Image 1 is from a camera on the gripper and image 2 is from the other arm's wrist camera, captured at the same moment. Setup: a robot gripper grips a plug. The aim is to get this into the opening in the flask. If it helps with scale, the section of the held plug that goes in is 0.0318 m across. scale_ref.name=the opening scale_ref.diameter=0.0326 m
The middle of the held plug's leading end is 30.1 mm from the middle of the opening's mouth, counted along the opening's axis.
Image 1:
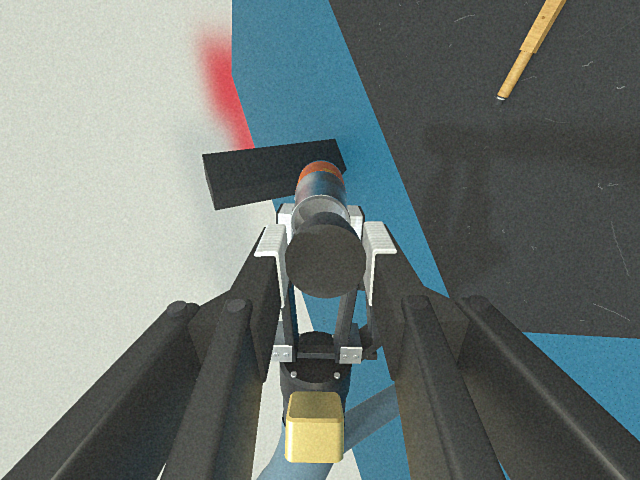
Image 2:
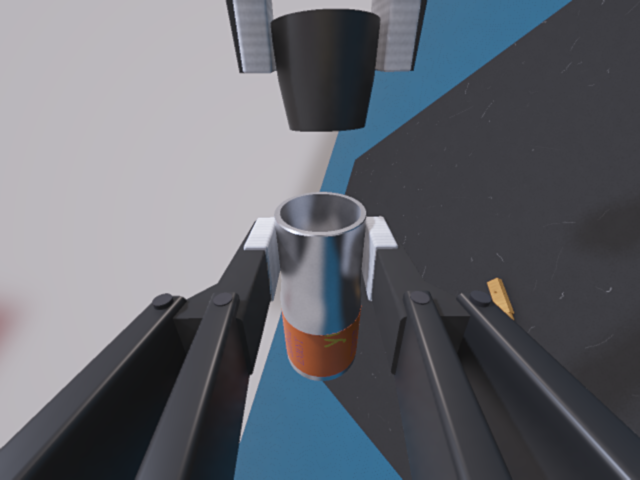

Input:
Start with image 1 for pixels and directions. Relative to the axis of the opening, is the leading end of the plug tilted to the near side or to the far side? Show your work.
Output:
If it were straight, the plug would be seen about 27° from end-on
It's seen about 21° from end-on
Its rear end leans 27 - 21 = 6° to the near side, so its leading end points to the far side
Final answer: far side

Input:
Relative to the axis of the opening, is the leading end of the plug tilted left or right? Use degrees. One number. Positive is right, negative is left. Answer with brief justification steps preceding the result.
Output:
Leading end at (325, 237)
20 mm back along its center line: (325, 253)
If it were straight, that would be at (326, 257)
The difference has a component of 1.0 px left
At about 2.26 px/mm, that's 1.0 / 2.26 = 0.4 mm
Its rear end leans asin(0.4 / 20) = 1° that way, so its leading end points right
Final answer: 1

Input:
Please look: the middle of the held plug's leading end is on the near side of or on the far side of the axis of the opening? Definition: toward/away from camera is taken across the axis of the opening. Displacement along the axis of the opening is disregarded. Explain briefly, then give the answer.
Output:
Image 1: leading end at (325, 237), opening at (320, 223)
Image 2: leading end at (327, 127), opening at (320, 210)
Let g be the gap along the axis, d the offset away from image 1's camera, and s the offset to the right in image 1
s ≈ 2.9 mm
In image 1 it looks 6.8 mm out along the axis: 0.41 g + 0.91 d - 0.02 s = 6.8
In image 2 it looks 29.6 mm out along the axis: 0.89 g - 0.46 d + 0.02 s = 29.6
Solving: g = 30.1 mm, d = -6.0 mm
Final answer: near side
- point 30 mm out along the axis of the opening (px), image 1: (320, 247)
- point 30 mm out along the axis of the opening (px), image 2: (319, 131)
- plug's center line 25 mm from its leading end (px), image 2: (325, 42)
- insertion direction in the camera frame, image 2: [0.01, 0.83, 0.56]
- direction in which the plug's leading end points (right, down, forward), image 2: [0.04, 0.88, 0.47]
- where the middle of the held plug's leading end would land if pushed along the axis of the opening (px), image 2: (326, 203)
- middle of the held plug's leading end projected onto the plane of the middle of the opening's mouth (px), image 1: (325, 214)
